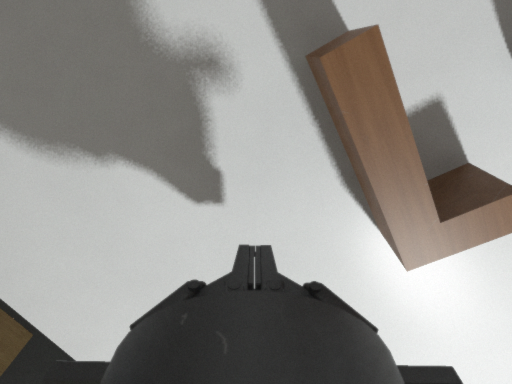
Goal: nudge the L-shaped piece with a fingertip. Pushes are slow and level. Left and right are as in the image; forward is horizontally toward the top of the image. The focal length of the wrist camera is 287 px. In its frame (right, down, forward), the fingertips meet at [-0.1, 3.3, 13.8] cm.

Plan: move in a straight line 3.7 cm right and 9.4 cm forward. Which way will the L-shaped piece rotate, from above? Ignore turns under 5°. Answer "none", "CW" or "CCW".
CW

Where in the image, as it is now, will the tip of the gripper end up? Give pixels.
[364, 37]

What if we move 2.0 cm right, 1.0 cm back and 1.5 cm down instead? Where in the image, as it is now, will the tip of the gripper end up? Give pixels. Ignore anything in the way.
[292, 256]

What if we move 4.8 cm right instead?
[355, 260]
